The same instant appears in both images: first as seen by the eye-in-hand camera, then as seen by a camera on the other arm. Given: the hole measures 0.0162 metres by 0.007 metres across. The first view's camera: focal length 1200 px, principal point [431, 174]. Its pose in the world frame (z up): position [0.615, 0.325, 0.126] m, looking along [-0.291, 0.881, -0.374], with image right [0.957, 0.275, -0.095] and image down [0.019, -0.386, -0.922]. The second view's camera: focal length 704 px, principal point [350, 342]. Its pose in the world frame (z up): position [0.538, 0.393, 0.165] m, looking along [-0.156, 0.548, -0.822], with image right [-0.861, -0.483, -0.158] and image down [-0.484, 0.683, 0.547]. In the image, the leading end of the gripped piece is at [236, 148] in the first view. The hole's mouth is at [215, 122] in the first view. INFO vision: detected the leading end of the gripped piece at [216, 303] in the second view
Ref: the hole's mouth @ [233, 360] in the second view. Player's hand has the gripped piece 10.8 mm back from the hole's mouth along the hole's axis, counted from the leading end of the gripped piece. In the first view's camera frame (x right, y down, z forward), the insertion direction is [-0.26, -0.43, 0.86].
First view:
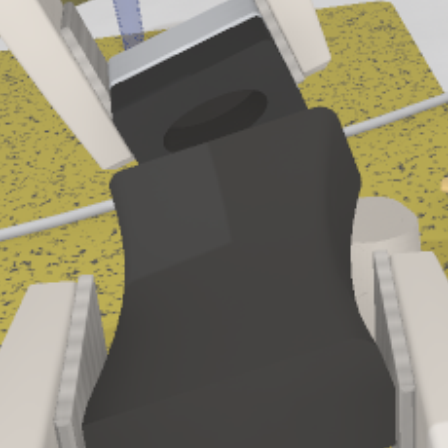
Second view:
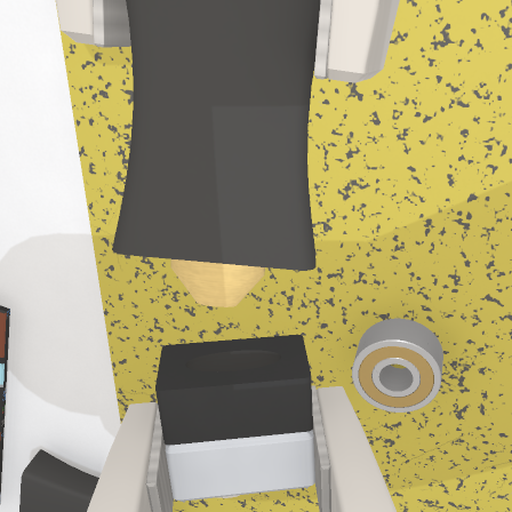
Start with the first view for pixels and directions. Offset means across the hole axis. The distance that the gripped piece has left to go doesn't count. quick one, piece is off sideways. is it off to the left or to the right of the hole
to the right

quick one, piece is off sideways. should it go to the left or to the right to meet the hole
to the left

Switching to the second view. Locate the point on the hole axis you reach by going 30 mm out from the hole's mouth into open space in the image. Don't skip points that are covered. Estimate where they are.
[216, 187]

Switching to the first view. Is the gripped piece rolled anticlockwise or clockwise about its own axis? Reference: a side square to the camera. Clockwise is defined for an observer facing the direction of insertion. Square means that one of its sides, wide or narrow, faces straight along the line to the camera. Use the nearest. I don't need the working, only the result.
Anticlockwise

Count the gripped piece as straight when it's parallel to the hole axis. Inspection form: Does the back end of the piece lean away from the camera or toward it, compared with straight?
The back end leans 3° away from the camera.

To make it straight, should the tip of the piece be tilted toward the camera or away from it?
The tip should be tilted 3° away from the camera.

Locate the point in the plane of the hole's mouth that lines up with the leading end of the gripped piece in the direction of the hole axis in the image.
[227, 117]

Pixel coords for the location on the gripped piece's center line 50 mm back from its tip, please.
[242, 391]

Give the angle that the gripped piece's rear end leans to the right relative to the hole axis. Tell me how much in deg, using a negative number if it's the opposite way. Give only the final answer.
-7

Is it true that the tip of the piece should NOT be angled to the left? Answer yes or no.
no

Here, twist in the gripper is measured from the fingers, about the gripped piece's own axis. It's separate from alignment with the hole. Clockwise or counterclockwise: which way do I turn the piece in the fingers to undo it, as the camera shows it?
clockwise

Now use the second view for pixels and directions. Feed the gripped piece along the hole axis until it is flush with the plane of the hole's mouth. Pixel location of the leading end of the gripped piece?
[222, 361]

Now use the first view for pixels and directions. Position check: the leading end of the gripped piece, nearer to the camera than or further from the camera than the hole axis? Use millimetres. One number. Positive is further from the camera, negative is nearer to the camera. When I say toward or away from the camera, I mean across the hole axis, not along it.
-0.2

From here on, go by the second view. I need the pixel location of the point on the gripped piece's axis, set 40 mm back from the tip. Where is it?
[227, 39]

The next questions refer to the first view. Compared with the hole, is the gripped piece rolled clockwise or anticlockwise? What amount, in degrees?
Clockwise, 5°

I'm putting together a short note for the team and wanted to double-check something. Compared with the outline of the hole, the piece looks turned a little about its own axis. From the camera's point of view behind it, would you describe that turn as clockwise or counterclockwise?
Clockwise
